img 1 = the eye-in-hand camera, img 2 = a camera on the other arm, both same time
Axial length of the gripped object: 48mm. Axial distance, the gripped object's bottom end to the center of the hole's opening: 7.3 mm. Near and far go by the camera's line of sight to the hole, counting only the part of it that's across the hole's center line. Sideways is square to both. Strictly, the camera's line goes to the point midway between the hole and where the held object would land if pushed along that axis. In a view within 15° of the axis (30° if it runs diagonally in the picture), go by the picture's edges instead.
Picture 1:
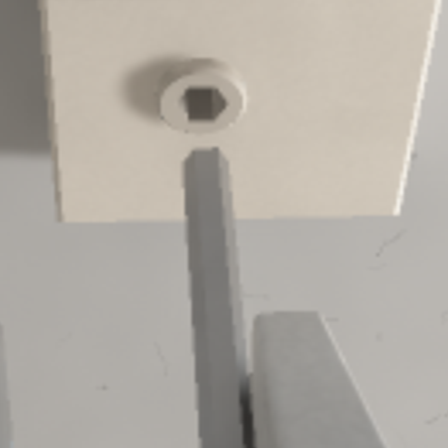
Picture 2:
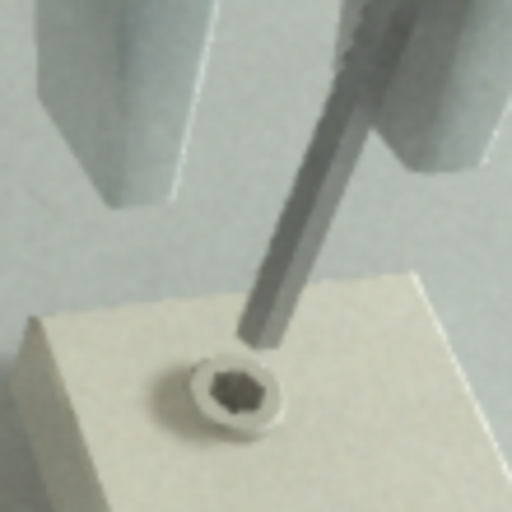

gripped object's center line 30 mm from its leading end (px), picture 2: [366, 70]
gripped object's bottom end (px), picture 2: [258, 334]
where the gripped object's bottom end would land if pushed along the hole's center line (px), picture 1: [201, 102]
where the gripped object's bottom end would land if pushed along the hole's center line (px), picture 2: [235, 389]
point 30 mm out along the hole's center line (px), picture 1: [222, 374]
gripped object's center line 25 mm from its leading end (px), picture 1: [223, 396]
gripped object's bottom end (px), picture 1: [205, 160]
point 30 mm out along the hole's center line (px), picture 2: [340, 144]
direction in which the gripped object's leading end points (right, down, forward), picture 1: [-0.07, -0.75, 0.66]
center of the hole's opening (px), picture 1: [201, 104]
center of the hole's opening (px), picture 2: [237, 391]
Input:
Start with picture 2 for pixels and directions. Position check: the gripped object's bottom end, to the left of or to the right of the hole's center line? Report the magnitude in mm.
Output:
left, 0.2 mm
